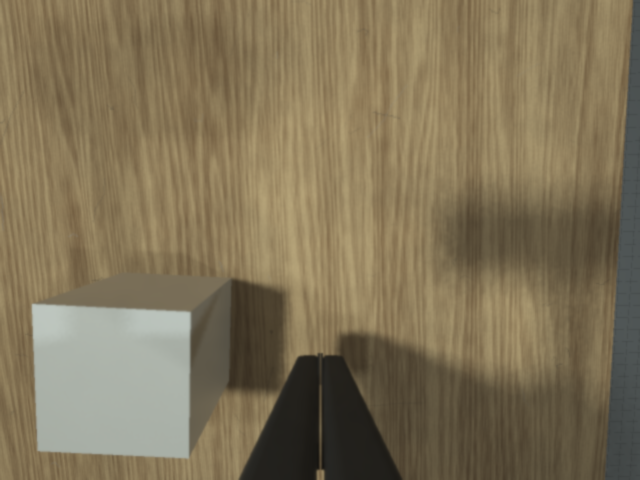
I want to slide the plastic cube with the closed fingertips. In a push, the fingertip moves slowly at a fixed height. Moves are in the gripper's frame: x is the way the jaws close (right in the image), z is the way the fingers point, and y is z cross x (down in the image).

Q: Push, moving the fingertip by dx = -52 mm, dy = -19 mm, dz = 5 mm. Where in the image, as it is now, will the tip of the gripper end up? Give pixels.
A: (173, 311)

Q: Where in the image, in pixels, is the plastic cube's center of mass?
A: (150, 350)

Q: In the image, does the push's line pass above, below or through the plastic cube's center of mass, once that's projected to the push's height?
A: Above it

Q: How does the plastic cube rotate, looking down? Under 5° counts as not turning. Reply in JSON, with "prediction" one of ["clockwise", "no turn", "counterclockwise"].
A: {"prediction": "counterclockwise"}
